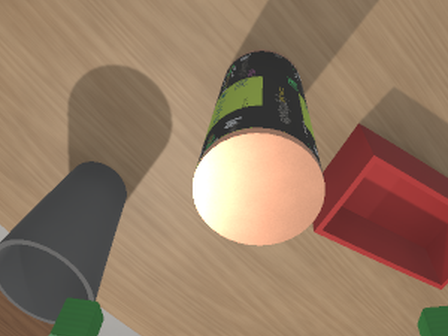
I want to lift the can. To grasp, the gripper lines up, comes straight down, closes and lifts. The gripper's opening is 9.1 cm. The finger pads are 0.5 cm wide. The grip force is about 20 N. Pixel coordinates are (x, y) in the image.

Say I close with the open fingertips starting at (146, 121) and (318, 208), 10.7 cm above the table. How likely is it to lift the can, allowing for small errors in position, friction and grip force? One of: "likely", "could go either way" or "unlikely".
could go either way
